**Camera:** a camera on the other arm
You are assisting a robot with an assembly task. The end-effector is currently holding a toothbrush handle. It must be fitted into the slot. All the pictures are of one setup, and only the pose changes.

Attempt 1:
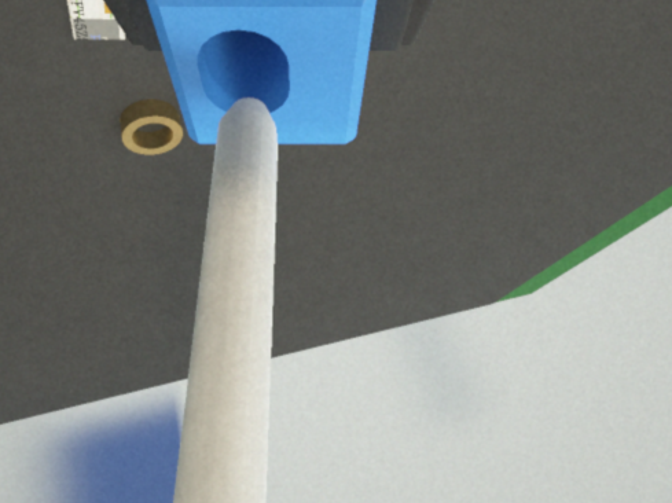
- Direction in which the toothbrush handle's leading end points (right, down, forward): [0.00, -0.85, 0.53]
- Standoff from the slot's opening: 7.0 mm

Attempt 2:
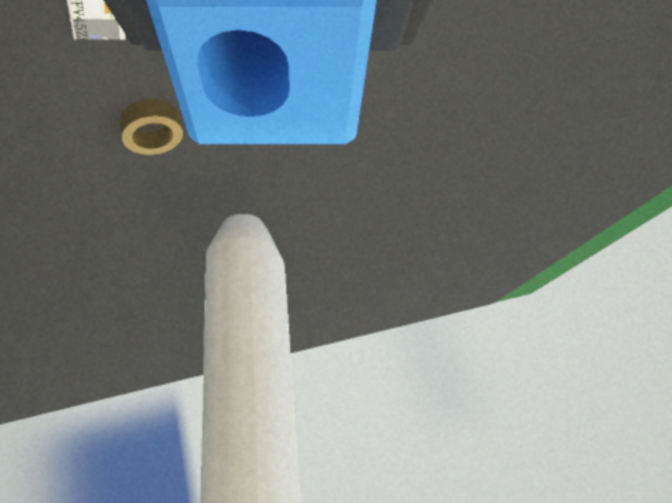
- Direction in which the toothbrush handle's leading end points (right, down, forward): [-0.08, -0.85, 0.53]
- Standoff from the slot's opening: 23.8 mm

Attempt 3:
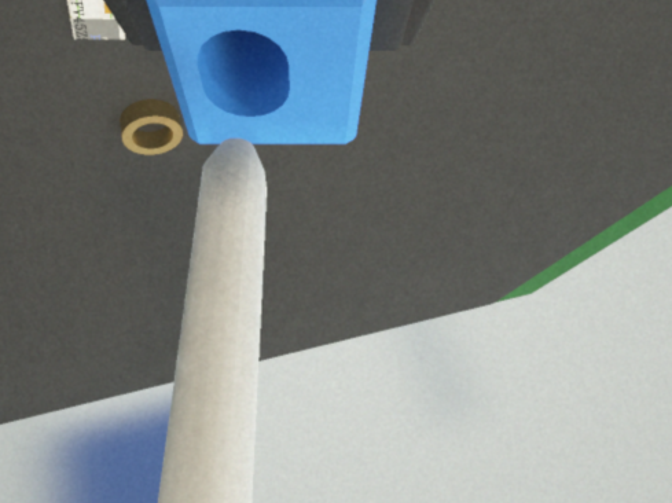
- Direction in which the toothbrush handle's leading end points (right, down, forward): [0.00, -0.85, 0.53]
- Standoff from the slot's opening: 13.5 mm
